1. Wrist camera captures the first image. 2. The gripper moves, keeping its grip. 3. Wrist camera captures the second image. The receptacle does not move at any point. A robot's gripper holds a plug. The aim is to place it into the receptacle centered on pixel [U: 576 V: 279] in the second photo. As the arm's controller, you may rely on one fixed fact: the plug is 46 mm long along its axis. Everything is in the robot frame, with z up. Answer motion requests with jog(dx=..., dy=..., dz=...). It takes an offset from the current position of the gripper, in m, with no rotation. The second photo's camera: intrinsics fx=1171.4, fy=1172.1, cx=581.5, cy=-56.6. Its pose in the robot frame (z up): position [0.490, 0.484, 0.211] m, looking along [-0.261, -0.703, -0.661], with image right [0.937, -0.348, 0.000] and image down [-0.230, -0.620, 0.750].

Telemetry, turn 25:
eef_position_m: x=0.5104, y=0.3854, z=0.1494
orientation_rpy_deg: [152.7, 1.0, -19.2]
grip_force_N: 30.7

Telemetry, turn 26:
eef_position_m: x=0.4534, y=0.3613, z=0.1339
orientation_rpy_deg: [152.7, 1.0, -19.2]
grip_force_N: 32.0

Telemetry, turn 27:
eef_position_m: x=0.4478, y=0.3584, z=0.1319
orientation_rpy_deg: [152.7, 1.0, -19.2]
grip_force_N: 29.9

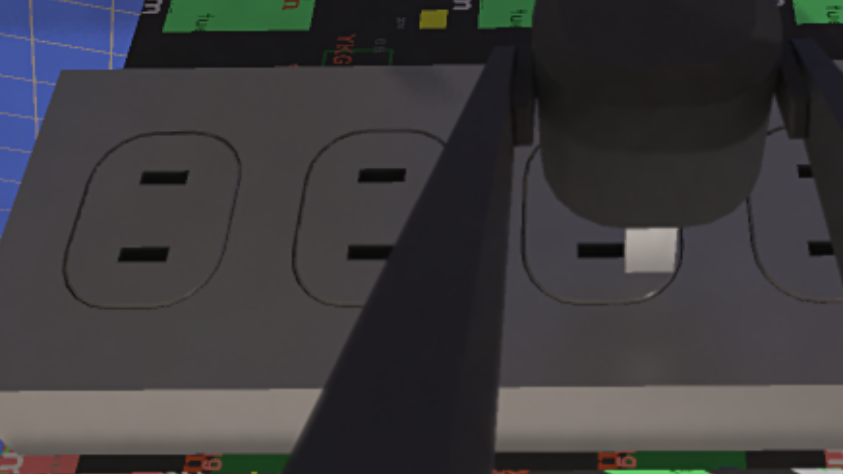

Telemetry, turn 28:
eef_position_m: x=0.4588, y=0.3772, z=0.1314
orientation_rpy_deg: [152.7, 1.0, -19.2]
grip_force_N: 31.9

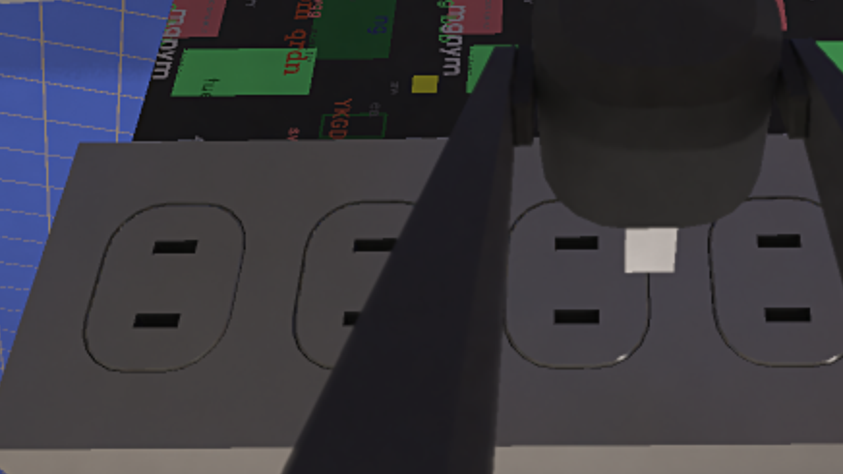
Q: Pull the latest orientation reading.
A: [152.7, 1.0, -19.2]
